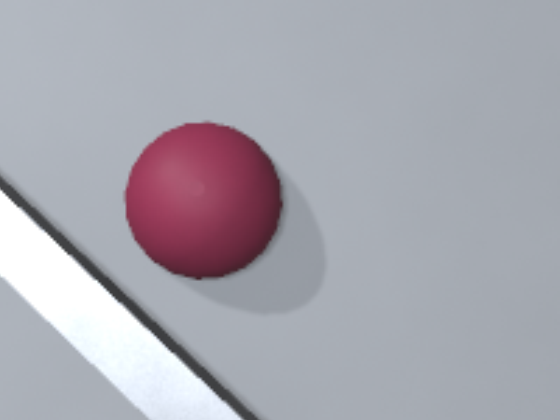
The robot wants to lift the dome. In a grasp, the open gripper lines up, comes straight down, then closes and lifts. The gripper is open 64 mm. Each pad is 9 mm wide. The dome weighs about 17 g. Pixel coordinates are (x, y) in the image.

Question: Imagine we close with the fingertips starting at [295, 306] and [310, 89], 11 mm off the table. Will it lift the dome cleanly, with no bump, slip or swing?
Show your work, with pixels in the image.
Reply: Way in: clear.
Between the pads: nothing. They close 4 mm to the side of it.
Answer: No
